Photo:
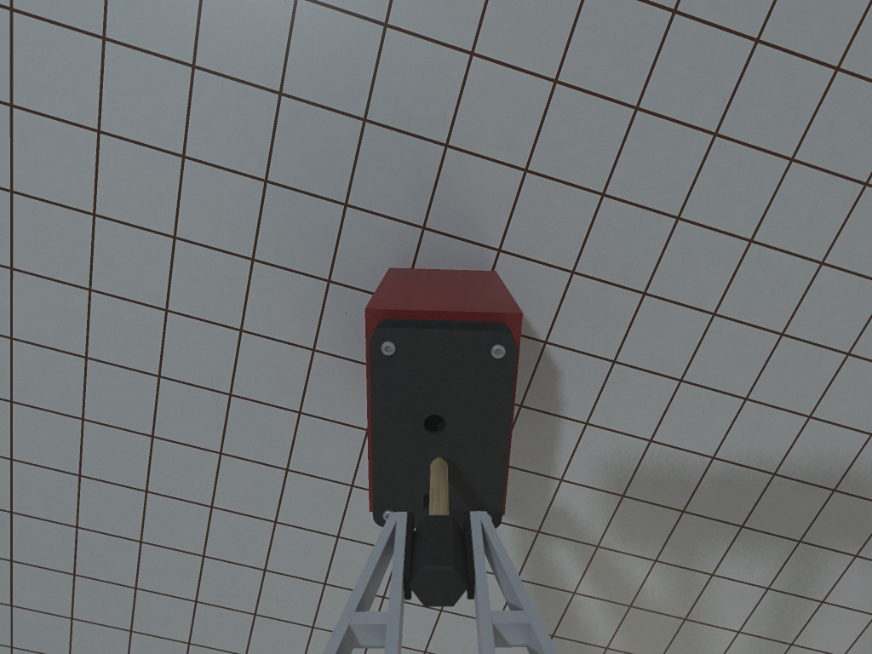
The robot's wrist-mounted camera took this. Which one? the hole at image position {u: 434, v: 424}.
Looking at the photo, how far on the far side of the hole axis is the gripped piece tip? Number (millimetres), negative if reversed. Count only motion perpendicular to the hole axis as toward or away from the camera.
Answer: 10

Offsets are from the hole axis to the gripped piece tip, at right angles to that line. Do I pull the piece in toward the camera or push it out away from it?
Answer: Pull it in toward the camera, 10 mm.

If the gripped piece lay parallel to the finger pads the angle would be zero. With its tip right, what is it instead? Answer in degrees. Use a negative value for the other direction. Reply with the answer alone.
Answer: 1

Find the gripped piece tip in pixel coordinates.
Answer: (439, 460)

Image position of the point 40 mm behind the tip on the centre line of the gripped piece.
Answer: (438, 566)

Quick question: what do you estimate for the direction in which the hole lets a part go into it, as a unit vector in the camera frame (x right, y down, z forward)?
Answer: [0.01, -0.31, 0.95]

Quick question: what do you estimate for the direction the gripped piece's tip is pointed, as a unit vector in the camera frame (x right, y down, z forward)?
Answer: [0.01, -0.31, 0.95]

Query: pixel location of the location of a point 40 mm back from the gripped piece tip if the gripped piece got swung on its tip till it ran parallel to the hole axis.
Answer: (438, 566)

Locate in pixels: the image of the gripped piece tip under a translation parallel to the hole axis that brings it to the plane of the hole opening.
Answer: (439, 453)

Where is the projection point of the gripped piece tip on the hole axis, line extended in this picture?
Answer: (434, 431)
